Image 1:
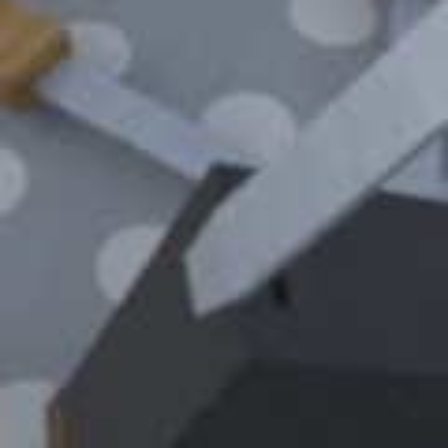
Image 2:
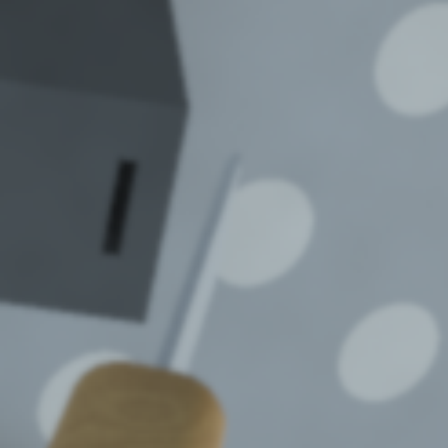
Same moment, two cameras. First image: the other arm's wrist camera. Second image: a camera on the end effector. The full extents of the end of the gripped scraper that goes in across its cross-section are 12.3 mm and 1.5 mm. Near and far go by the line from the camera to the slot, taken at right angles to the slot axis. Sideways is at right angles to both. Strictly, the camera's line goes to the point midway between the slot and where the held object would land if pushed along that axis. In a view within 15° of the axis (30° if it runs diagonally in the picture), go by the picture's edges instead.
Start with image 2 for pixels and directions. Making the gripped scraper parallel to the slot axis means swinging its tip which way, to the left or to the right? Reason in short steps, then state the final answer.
Tip at [233, 183]
50 mm back along its center line: [173, 361]
If it were straight, that would be at [273, 382]
The difference has a component of 96.2 px to the left
At about 9.81 px/mm, that's 96.2 / 9.81 = 9.8 mm
Its tail end leans asin(9.8 / 50) = 11° that way, so its tip points to the right
=> Left
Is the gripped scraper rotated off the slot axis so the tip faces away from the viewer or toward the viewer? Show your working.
Tip at [233, 183]
50 mm back along its center line: [173, 361]
If it were straight, that would be at [273, 382]
The difference has a component of 28.7 px toward the viewer
At about 8.54 px/mm, that's 28.7 / 8.54 = 3.4 mm
Its tail end leans asin(3.4 / 50) = 4° that way, so its tip points away from the viewer
=> Away
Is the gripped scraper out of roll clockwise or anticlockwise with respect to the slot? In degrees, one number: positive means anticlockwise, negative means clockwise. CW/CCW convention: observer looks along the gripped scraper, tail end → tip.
+3
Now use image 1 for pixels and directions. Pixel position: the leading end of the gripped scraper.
[192, 286]
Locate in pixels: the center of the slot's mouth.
[274, 263]
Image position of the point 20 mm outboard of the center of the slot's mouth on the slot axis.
[347, 171]
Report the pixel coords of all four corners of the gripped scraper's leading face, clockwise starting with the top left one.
[184, 256], [189, 257], [200, 317], [195, 316]
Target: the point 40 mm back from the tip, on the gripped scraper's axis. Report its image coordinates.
[412, 93]
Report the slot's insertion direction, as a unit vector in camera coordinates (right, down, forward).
[-0.33, 0.53, 0.78]
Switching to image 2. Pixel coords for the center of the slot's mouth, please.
[119, 208]
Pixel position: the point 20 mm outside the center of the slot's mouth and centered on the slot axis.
[124, 279]
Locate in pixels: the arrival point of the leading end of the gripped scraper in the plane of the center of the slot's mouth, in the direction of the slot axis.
[232, 178]
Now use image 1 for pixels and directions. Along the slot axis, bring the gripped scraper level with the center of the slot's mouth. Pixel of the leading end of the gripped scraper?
[187, 293]
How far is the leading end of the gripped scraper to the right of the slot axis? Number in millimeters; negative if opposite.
-6.4
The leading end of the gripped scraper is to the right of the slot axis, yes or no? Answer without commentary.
No
